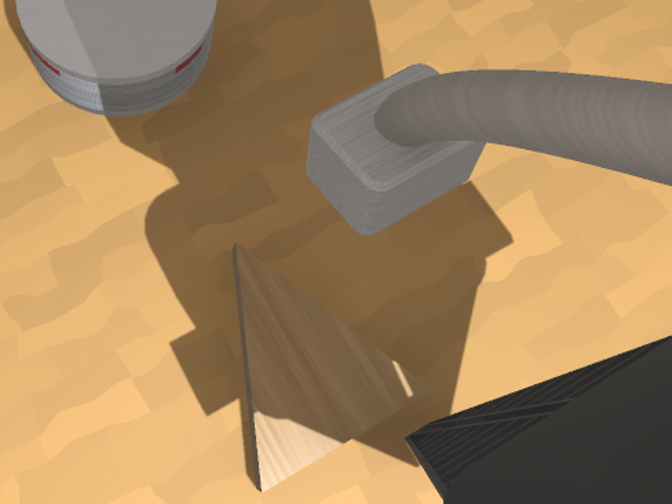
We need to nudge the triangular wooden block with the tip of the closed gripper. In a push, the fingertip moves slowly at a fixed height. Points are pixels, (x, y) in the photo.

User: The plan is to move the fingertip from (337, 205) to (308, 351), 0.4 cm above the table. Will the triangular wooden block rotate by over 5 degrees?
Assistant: No.

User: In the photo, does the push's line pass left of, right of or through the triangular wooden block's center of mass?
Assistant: Through it

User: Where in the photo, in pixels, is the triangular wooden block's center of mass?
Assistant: (304, 370)

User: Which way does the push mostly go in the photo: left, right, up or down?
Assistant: down
